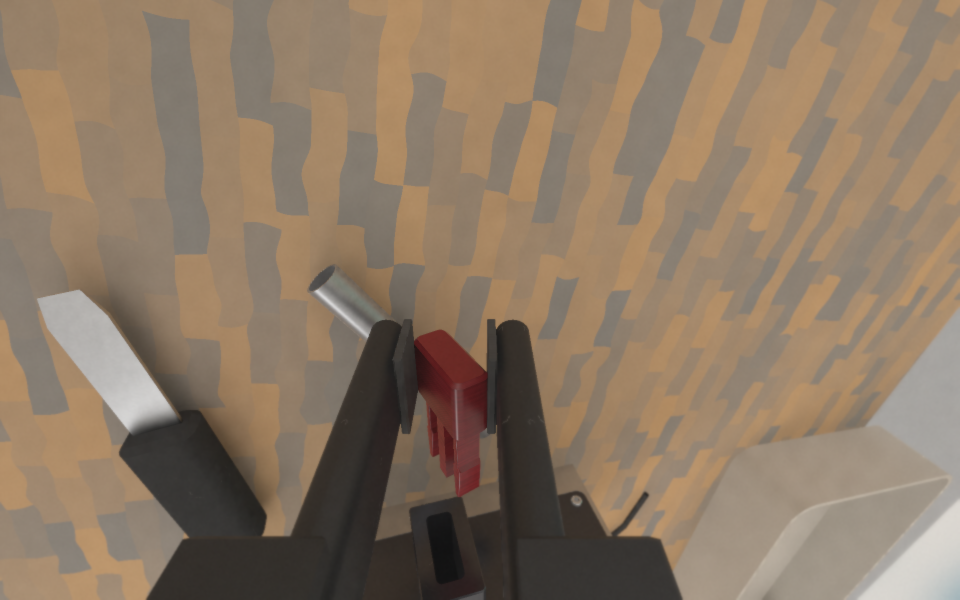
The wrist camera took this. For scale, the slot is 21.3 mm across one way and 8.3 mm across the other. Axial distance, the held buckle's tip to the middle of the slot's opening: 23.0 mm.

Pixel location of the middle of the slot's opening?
(444, 545)
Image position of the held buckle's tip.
(453, 468)
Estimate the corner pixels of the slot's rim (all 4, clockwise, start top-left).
(425, 516), (450, 510), (466, 577), (437, 585)
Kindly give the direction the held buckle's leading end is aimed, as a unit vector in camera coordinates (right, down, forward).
[0.00, 0.87, 0.50]
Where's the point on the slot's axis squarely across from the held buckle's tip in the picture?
(440, 496)
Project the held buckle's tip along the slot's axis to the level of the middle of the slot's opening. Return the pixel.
(456, 517)
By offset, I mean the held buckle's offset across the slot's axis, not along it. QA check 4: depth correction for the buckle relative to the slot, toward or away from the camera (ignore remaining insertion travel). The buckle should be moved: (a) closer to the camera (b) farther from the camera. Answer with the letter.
a
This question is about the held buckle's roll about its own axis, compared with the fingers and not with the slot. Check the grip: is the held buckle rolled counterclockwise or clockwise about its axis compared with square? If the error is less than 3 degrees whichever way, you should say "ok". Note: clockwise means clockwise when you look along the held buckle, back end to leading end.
counterclockwise
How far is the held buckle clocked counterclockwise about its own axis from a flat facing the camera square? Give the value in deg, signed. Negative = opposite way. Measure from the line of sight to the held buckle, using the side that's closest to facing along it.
+27
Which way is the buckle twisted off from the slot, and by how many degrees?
Counterclockwise, 17°
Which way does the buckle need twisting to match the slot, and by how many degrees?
Clockwise, 17°
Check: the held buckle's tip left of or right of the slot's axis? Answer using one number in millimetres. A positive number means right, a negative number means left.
+4.0
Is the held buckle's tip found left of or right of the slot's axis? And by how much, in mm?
4.0 mm right
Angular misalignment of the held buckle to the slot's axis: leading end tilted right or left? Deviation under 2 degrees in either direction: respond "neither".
neither
